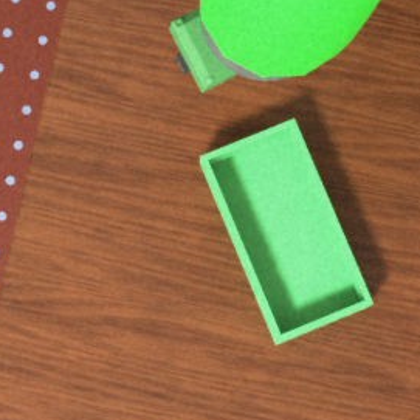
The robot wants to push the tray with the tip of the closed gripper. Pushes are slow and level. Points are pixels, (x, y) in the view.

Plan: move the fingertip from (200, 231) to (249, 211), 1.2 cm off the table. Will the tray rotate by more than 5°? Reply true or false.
true
